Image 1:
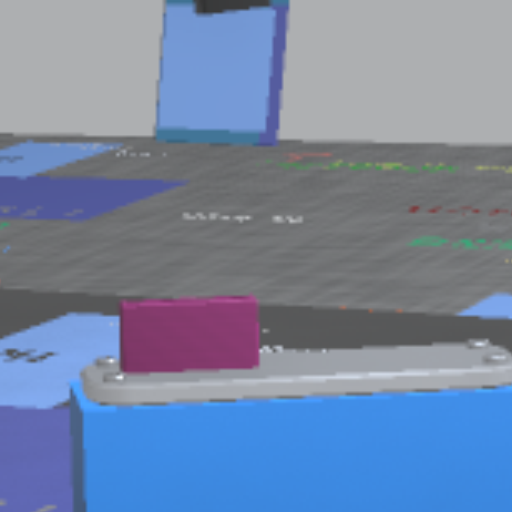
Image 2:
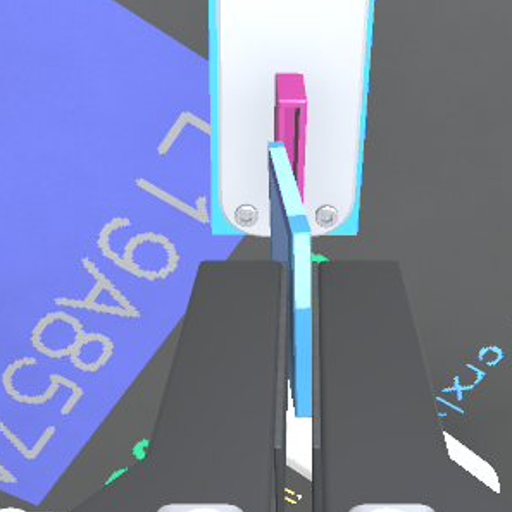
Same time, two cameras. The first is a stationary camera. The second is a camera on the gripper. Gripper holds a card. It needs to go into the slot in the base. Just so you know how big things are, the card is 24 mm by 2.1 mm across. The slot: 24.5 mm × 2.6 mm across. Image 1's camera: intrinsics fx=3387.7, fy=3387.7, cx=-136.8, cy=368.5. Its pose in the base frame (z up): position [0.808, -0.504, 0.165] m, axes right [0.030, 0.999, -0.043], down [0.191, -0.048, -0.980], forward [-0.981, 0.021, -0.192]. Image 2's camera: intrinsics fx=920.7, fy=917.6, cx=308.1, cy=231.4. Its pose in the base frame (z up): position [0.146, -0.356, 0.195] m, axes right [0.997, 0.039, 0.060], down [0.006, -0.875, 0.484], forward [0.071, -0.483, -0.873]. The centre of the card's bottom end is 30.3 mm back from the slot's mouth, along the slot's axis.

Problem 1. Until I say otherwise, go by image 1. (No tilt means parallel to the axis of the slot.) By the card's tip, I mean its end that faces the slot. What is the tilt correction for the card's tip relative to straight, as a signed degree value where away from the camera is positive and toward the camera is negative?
-3°

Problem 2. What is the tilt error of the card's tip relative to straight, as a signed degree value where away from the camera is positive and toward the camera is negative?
+3°

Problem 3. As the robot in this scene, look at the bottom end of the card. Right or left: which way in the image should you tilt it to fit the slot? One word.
right

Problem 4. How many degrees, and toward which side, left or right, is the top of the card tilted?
6 degrees, right

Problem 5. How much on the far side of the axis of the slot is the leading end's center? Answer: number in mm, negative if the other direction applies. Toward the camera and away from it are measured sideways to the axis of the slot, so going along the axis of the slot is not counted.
4

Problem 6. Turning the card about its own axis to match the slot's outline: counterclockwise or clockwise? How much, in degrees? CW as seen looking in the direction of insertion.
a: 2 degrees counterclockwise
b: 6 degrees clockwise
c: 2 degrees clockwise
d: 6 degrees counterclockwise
c
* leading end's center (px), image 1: (215, 143)
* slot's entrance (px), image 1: (188, 299)
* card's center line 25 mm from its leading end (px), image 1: (225, 16)
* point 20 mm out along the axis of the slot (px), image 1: (185, 199)
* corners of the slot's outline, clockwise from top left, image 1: (125, 301), (249, 295), (250, 298), (126, 304)
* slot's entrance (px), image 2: (290, 172)
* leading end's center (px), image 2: (277, 220)
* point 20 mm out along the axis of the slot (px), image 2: (295, 226)
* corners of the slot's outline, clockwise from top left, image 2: (284, 107), (299, 107), (295, 232), (281, 232)
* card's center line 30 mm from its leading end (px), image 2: (301, 321)
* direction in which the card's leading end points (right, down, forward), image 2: [-0.12, -0.40, 0.91]
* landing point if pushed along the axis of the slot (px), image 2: (271, 137)
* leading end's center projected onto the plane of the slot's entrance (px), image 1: (219, 295)

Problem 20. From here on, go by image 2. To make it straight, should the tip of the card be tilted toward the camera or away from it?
The tip should be tilted 5° toward the camera.

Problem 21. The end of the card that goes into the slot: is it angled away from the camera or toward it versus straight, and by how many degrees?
Away from the camera, 5°
